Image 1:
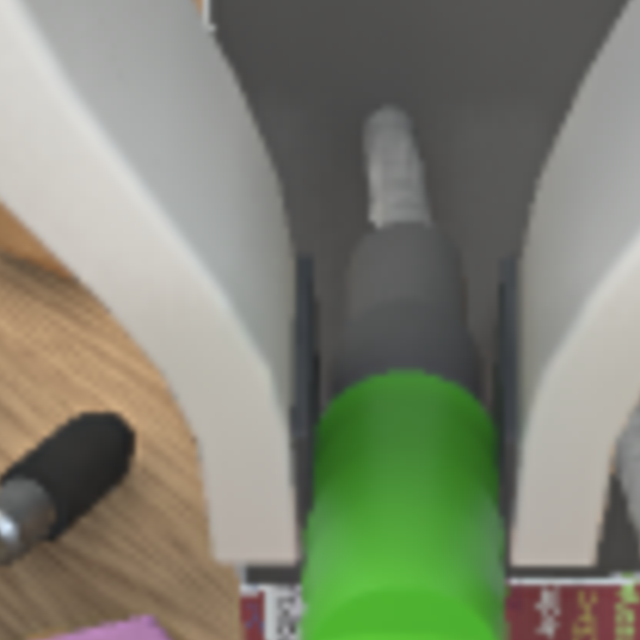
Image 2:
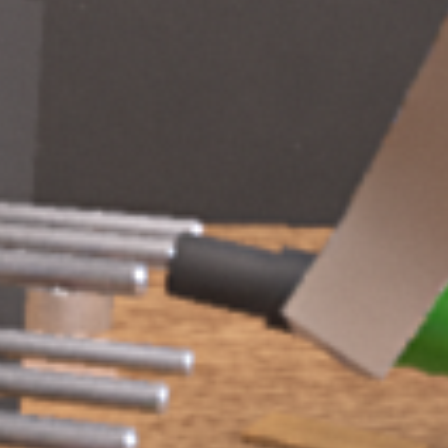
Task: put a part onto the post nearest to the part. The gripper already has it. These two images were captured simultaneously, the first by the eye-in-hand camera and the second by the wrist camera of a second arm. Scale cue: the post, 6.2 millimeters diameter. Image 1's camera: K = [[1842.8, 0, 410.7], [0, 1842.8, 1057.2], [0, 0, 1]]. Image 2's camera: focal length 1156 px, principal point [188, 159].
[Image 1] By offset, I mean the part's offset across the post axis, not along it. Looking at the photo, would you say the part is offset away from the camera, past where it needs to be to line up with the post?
No

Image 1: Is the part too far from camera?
No

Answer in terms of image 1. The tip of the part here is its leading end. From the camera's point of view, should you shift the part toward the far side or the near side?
The far side

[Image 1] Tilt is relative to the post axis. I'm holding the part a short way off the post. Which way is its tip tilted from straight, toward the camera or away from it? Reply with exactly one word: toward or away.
toward

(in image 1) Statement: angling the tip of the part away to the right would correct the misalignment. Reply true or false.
false

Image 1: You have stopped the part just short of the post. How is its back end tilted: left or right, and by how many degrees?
Left, 5°

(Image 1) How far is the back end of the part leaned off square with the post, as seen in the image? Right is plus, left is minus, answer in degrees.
-5°
